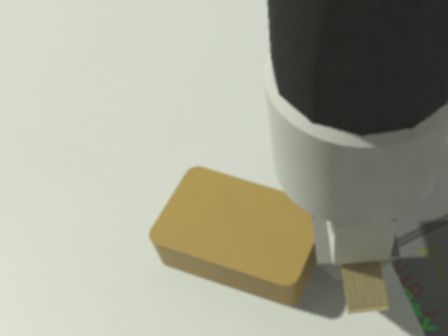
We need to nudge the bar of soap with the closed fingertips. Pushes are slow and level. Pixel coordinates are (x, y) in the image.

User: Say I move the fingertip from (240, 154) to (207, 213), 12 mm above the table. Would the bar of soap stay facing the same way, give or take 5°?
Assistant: No
